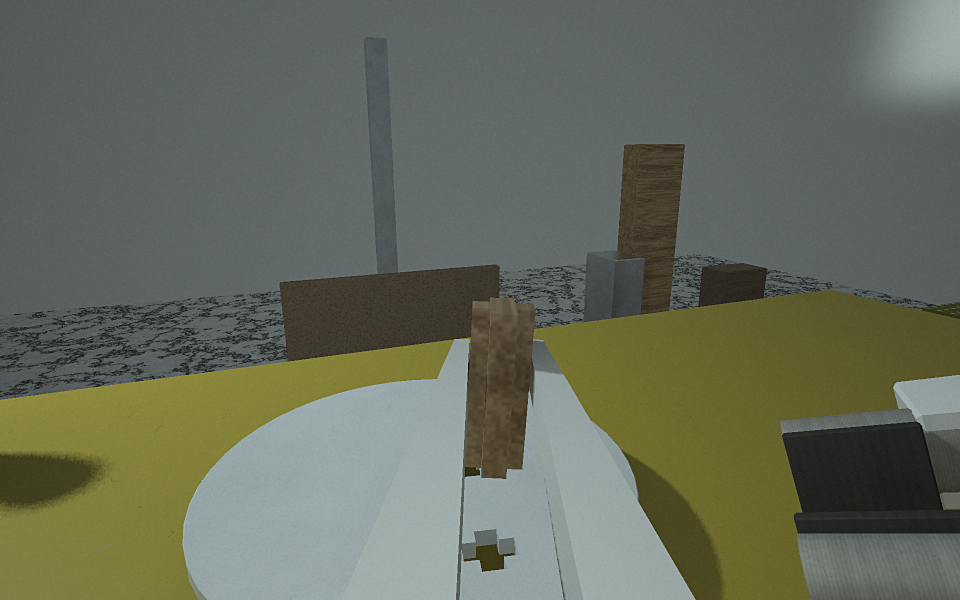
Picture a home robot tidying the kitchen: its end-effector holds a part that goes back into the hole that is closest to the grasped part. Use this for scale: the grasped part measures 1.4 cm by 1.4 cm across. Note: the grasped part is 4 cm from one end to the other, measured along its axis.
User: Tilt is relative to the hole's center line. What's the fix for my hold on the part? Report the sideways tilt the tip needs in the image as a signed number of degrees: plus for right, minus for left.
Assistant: 3°
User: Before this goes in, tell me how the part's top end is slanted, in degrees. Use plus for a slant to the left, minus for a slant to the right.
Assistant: -3°
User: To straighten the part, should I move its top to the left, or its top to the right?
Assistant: Top to the left
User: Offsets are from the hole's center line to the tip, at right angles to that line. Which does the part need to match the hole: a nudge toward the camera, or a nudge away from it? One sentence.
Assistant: It needs a nudge away from the camera.
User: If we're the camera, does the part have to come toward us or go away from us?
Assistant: away from us
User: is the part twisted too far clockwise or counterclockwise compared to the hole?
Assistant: clockwise
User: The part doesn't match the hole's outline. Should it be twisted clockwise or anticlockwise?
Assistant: anticlockwise
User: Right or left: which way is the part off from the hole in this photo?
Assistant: It's off to the right.
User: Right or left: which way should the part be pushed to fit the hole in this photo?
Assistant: It should be pushed to the left.
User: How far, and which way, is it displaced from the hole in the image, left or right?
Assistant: 0.9 mm right
